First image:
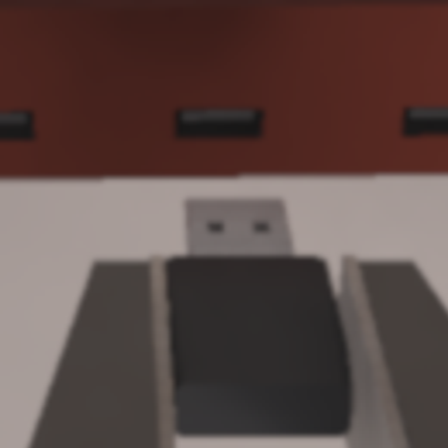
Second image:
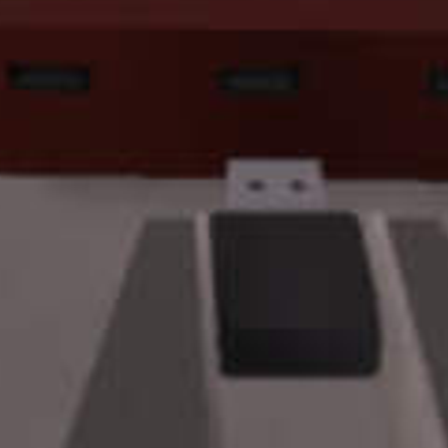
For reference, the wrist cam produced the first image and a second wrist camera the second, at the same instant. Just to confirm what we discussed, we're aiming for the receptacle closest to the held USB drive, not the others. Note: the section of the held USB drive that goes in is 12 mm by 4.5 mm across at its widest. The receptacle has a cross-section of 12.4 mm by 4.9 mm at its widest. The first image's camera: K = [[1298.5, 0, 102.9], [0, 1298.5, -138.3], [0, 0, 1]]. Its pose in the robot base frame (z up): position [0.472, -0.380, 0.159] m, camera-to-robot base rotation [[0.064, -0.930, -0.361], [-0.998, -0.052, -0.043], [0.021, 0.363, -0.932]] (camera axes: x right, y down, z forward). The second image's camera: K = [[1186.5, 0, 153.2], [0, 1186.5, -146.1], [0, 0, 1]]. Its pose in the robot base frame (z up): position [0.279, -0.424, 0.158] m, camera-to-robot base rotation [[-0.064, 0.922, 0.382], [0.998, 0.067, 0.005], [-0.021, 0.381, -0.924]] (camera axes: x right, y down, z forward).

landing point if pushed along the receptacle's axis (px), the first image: (215,119)
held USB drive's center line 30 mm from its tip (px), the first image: (261,400)
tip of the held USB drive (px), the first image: (233,212)
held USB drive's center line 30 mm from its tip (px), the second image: (297,343)
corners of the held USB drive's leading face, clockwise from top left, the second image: (227,158), (318,158), (316,186), (226,186)
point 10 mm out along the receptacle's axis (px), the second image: (264,120)
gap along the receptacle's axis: 2.06 cm
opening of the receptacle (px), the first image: (218,124)
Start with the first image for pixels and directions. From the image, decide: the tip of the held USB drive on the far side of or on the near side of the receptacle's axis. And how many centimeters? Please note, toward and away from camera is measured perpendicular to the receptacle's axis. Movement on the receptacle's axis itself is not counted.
near side, 0.08 cm
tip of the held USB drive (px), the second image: (272,172)
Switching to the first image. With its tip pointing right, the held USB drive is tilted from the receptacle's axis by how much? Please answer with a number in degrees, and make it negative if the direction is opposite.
1
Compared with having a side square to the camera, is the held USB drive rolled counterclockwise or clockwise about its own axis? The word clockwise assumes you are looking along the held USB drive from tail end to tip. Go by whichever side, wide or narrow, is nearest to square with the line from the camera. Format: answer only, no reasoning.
clockwise
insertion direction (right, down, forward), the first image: [-0.02, -0.36, 0.93]
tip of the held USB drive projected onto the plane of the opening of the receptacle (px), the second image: (262,85)
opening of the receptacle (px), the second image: (259,80)
